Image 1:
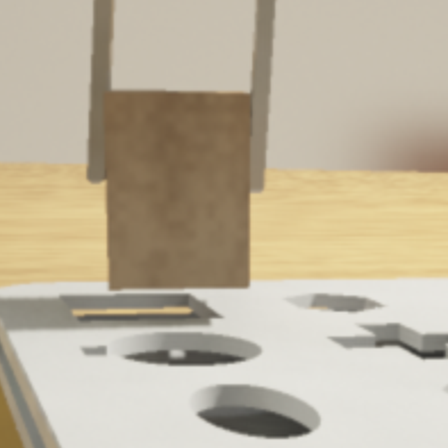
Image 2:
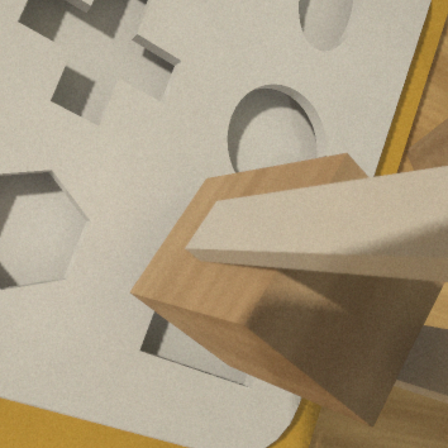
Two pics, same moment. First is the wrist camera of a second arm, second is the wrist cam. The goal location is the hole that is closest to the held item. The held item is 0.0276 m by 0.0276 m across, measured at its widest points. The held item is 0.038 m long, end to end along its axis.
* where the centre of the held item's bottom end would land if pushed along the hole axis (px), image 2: x=202, y=271
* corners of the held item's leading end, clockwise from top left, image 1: x=117, y=266, x=243, y=264, x=250, y=288, x=108, y=290
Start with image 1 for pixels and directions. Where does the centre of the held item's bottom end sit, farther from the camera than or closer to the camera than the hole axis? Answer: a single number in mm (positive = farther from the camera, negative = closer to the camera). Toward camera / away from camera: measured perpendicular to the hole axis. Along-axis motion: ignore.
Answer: -3.8
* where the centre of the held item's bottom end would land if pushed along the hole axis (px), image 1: x=179, y=310
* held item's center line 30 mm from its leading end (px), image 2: x=319, y=288
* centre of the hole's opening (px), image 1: x=138, y=305
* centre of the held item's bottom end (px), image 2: x=217, y=273
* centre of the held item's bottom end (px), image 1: x=180, y=276
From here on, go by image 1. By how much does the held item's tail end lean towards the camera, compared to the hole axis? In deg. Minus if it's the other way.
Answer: 1
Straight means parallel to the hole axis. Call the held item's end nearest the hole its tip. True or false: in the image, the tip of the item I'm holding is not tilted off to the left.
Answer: True
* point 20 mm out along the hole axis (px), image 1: x=141, y=212
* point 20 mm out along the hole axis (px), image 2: x=272, y=320
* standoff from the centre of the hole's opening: 7.2 mm
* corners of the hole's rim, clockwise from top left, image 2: x=188, y=220, x=292, y=269, x=251, y=388, x=139, y=350
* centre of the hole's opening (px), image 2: x=221, y=307
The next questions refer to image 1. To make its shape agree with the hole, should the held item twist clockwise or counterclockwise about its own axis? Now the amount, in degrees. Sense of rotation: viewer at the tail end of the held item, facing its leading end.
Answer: counterclockwise, 14 degrees
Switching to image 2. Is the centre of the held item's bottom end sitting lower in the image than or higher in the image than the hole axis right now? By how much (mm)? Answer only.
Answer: higher, 6.8 mm
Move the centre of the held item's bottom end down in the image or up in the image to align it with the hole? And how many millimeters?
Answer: down, 6.8 mm
